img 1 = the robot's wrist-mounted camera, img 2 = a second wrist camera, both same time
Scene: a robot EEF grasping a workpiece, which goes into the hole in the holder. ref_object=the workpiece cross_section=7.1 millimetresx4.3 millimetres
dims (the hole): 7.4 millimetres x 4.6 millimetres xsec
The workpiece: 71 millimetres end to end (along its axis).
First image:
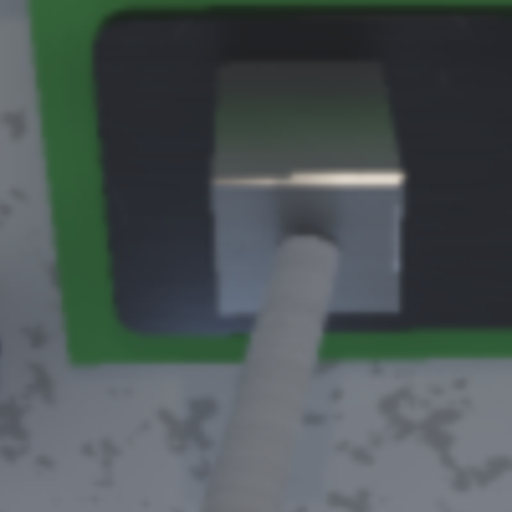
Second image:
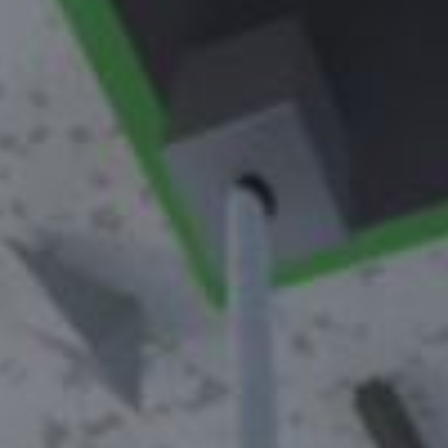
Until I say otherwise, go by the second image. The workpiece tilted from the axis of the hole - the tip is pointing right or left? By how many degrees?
left, 5 deg

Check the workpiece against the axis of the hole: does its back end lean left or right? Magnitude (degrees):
right, 5 deg

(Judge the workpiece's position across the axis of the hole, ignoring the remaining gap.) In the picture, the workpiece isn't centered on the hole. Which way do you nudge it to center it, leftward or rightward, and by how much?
Rightward, 1.1 mm

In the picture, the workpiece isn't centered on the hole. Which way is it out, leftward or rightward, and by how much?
Leftward, 1.1 mm

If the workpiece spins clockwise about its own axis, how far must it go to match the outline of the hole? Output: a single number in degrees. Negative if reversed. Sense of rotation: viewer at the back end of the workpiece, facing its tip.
-1

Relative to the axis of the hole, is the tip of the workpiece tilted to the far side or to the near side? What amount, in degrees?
near side, 9 deg

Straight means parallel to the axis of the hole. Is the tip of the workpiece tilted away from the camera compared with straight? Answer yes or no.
no
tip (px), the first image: (308, 251)
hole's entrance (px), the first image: (307, 249)
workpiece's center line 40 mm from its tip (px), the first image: (246, 489)
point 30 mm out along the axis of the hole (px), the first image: (317, 414)
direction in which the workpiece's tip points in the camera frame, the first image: [0.17, -0.60, 0.79]
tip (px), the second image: (246, 209)
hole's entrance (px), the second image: (256, 197)
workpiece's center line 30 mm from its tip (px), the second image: (253, 384)
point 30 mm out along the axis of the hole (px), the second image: (245, 335)
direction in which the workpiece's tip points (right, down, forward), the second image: [-0.06, -0.71, 0.70]
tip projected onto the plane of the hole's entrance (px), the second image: (247, 200)
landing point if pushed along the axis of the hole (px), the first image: (307, 240)

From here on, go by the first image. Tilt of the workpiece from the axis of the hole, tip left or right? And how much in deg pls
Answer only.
right, 10 deg
